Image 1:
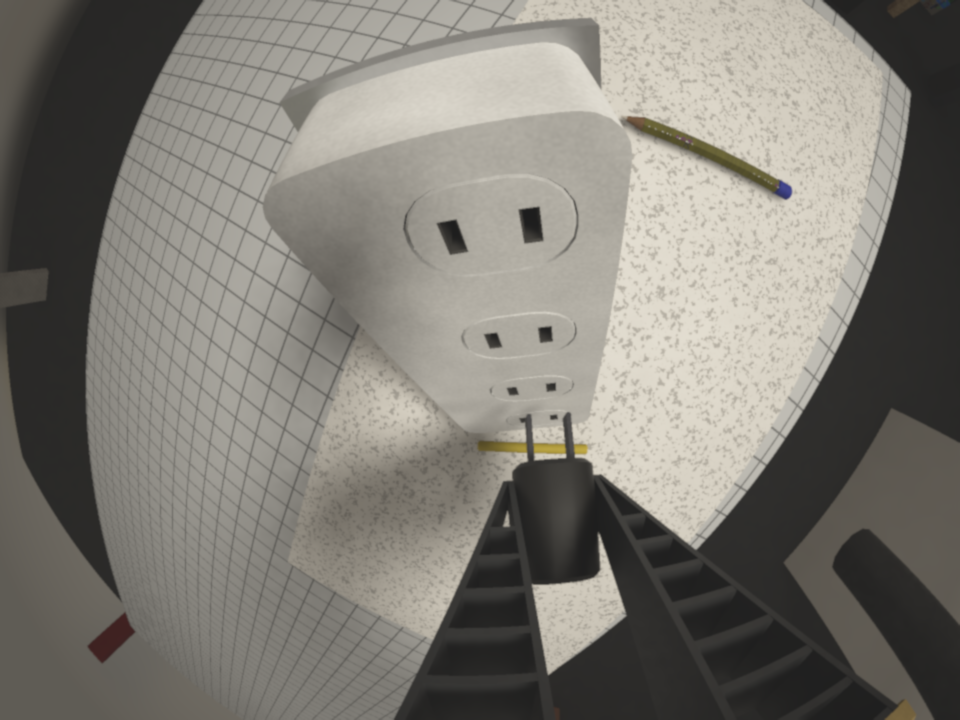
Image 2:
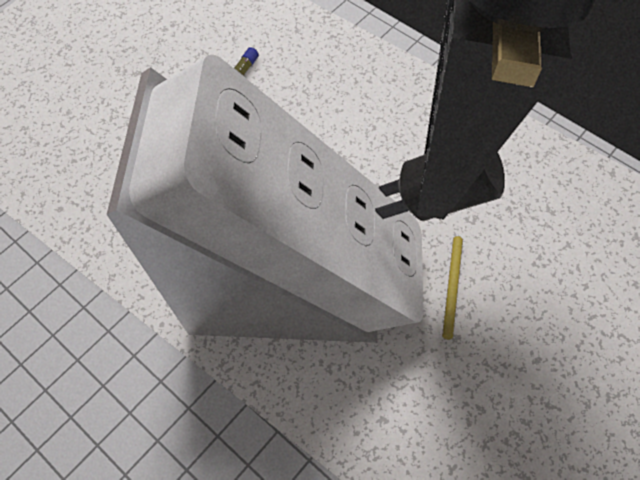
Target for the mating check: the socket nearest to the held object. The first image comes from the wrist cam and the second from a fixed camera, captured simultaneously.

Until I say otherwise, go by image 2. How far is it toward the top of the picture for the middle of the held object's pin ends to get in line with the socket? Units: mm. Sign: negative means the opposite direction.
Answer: -2.5
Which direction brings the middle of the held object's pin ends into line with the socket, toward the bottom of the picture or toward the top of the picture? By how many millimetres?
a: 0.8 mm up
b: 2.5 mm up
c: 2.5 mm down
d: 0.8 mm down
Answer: c
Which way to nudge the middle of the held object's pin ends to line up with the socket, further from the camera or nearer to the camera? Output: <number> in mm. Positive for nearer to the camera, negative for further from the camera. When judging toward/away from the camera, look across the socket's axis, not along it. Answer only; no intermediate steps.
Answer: +3.8
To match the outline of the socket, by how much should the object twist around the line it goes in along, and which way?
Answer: Anticlockwise, 11°.
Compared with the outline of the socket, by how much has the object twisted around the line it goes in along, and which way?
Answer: Clockwise, 11°.
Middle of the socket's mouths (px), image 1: (531, 389)
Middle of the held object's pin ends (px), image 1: (547, 415)
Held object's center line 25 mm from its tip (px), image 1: (553, 492)
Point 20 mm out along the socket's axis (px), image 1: (536, 449)
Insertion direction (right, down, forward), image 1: [-0.03, -0.90, 0.42]
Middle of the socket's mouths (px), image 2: (360, 215)
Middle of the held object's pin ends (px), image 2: (380, 202)
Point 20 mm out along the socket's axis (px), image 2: (400, 202)
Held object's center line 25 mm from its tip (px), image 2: (431, 185)
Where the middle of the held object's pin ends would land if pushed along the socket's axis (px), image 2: (363, 208)
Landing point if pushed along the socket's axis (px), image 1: (544, 389)
